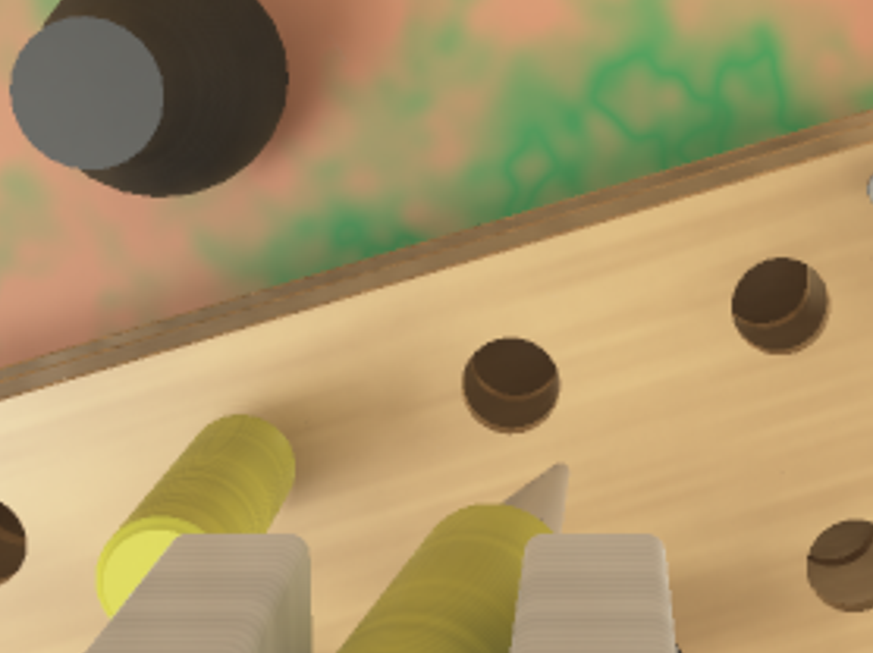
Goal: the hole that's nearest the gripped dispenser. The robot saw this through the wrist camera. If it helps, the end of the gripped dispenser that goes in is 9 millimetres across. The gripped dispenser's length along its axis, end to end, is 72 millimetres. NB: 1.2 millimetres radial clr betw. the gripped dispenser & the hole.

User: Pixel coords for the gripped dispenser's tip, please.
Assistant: (560, 471)
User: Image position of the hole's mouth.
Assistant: (510, 386)
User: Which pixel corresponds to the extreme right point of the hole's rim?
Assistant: (560, 385)
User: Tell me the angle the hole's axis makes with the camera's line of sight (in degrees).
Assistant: 13°
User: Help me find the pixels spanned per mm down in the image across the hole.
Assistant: 8.5
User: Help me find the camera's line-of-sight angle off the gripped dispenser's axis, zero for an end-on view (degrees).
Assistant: 18°
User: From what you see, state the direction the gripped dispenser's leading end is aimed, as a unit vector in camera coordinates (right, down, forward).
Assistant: [0.14, -0.16, 0.98]
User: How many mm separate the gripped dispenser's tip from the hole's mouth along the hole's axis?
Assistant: Unclear from nearly end-on: roughly 26 to 47 mm. A side view would settle it.
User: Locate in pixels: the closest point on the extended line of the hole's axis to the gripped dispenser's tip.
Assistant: (497, 471)
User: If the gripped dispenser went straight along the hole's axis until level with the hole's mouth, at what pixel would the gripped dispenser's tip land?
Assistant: (562, 386)
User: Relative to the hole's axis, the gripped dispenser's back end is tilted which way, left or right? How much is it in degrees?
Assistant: Left, 9°
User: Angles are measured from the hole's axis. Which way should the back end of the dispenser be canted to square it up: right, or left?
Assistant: It should be canted right.
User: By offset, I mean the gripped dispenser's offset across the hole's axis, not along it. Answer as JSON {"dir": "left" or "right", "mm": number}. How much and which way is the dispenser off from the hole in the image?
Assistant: {"dir": "right", "mm": 5.9}
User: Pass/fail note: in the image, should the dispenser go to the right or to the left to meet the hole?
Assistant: To the left
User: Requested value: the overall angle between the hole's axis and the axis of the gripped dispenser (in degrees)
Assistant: 9°
